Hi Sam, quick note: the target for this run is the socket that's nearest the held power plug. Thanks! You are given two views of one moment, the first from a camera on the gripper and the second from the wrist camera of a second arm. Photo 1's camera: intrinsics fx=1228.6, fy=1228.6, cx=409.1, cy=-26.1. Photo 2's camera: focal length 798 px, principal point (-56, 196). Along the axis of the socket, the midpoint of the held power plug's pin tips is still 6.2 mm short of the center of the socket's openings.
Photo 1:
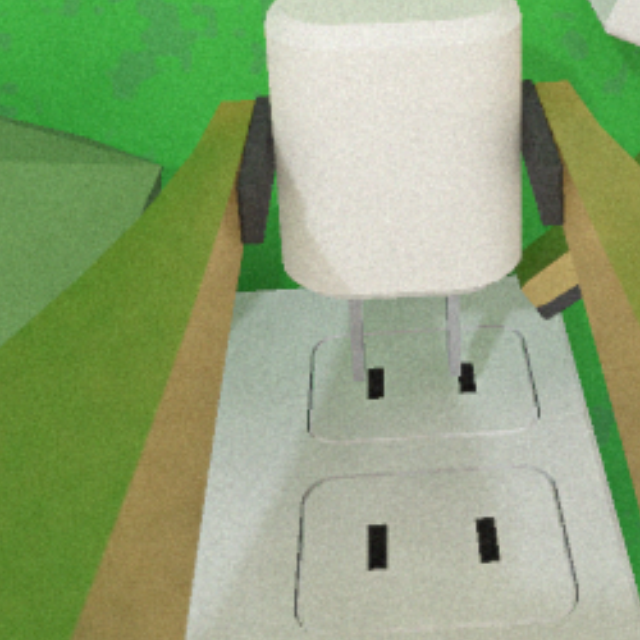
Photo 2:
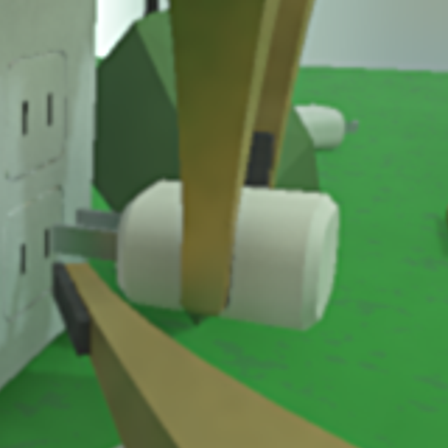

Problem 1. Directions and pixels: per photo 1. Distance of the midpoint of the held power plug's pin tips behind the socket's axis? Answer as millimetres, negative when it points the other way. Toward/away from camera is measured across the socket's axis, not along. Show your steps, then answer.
Photo 1: tip at (406, 365), socket at (421, 380)
Photo 2: tip at (65, 229), socket at (35, 251)
Let g be the gap along the axis, d the offset away from photo 1's camera, and s the offset to the right in photo 1
s ≈ -1.9 mm
In photo 1 it looks 1.9 mm out along the axis: 0.82 g + 0.58 d = 1.9
In photo 2 it looks -5.7 mm across the axis (down is positive): 0.94 d + 0.35 s = -5.7
Solving: g = 6.1 mm, d = -5.4 mm
=> -5.4
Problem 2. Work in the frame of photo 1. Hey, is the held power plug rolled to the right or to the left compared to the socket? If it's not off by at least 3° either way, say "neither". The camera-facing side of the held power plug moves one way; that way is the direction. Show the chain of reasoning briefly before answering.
Across its tip, its midline runs from (353, 368) to (459, 363)
Matched to the socket, that would run from (353, 368) to (459, 363)
So it's rolled about 0°
=> neither
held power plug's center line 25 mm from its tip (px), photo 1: (399, 200)
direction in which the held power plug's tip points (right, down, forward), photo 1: [0.03, 0.94, 0.33]
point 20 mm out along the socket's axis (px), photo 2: (121, 266)
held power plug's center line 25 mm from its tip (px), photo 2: (178, 243)
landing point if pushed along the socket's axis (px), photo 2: (39, 225)
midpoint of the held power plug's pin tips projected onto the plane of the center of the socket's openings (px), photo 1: (408, 405)
